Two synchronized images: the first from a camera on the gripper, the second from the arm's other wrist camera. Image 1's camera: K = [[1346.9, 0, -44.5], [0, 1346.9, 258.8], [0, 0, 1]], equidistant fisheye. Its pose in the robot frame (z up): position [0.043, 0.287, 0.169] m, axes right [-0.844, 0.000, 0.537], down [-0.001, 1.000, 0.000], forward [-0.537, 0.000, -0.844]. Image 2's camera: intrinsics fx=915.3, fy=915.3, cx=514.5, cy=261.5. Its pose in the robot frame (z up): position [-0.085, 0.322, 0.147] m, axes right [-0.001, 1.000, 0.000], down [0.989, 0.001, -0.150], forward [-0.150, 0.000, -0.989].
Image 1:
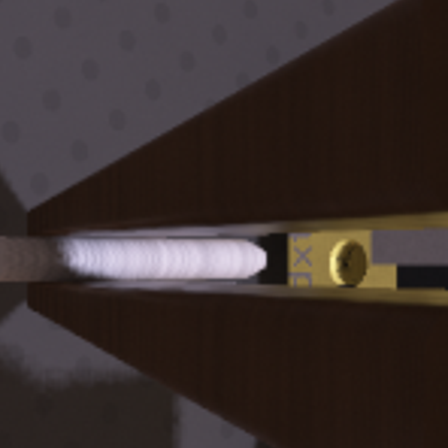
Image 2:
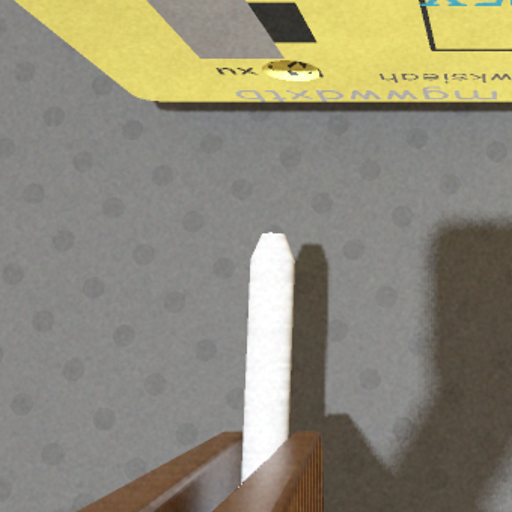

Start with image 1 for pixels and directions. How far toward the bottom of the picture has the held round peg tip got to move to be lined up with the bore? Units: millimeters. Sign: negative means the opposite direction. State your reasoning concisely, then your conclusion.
Tip at (259, 259), bore at (348, 263)
Gap along the axis ≈ 25.5 mm
Pushed straight in, it lands at (363, 259)
Its miss has a component of 4.6 px toward the top of the picture
Scale that way ≈ 5.87 px/mm
Offset = 4.6 / 5.87 = 0.8 mm
Answer: 0.8
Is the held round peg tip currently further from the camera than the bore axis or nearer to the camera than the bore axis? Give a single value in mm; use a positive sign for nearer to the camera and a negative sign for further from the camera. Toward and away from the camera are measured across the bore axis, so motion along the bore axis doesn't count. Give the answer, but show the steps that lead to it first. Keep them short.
Image 1: tip at (259, 259), bore at (348, 263)
Image 2: tip at (273, 235), bore at (292, 71)
Let g be the gap along the axis, d the offset away from image 1's camera, and s the offset downward in image 1
s ≈ -0.8 mm
In image 1 it looks 14.1 mm out along the axis: 0.65 g + 0.76 d = 14.1
In image 2 it looks 23.0 mm out along the axis: 0.94 g + 0.33 d - 0.08 s = 23.0
Solving: g = 25.6 mm, d = -3.3 mm
Answer: 3.3
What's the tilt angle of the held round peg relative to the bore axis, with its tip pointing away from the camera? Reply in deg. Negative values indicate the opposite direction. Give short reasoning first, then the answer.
Tip at (259, 259)
30 mm back along its center line: (111, 259)
If it were straight, that would be at (112, 259)
The difference has a component of 0.7 px further from the camera
At about 4.41 px/mm, that's 0.7 / 4.41 = 0.2 mm
Its back end leans asin(0.2 / 30) = 0° that way
Answer: 0
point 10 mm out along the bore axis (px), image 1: (309, 264)
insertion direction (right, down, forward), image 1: [0.84, 0.00, 0.54]
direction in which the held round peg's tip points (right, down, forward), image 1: [0.85, 0.00, 0.53]
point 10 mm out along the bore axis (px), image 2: (289, 135)
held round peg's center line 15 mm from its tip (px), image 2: (269, 341)
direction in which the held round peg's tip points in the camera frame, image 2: [0.00, -0.99, 0.14]
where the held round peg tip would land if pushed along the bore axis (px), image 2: (280, 62)
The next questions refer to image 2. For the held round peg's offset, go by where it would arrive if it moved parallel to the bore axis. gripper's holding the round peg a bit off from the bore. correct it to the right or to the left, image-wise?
to the right
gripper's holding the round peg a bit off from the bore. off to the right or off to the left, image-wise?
to the left
